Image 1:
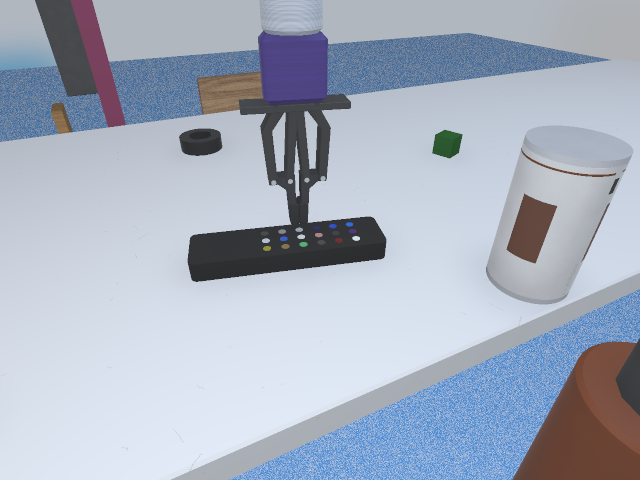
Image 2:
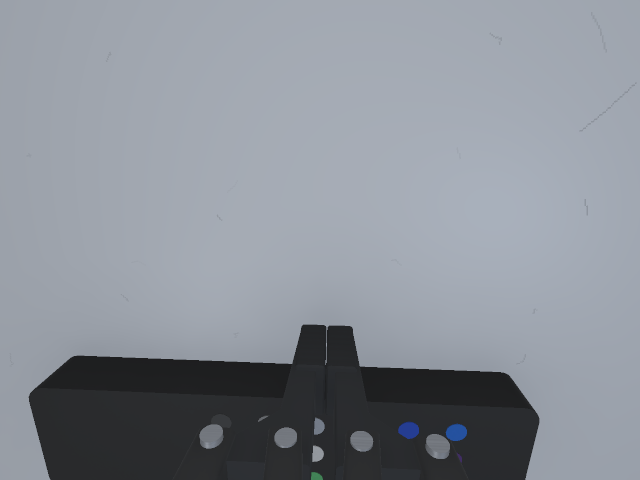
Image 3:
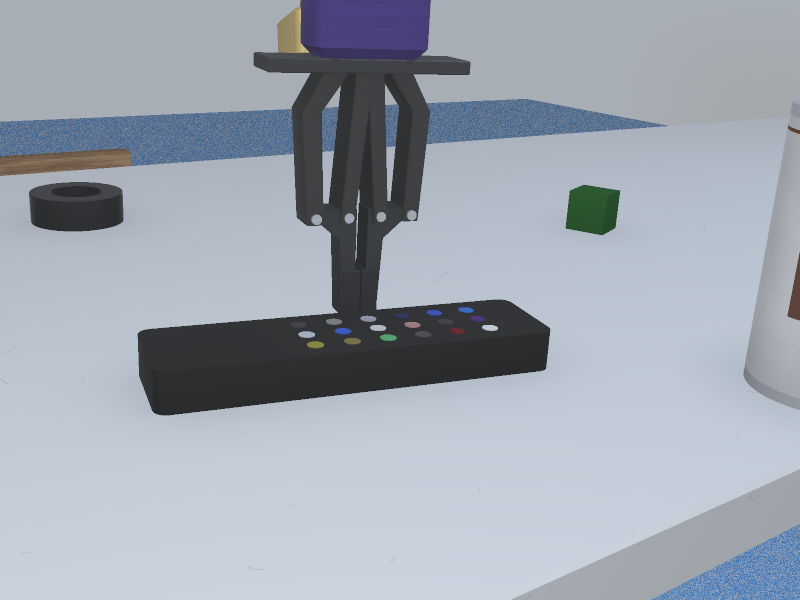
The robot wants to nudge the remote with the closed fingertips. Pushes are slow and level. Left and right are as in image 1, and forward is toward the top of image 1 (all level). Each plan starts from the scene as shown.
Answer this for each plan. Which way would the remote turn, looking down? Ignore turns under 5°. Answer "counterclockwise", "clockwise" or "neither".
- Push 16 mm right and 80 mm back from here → clockwise
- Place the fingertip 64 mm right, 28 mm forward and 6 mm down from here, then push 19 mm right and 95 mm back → clockwise
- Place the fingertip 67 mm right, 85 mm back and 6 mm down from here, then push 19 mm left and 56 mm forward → counterclockwise
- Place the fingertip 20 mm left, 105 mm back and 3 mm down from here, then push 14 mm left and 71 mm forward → clockwise
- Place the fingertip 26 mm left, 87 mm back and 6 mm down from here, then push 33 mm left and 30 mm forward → clockwise
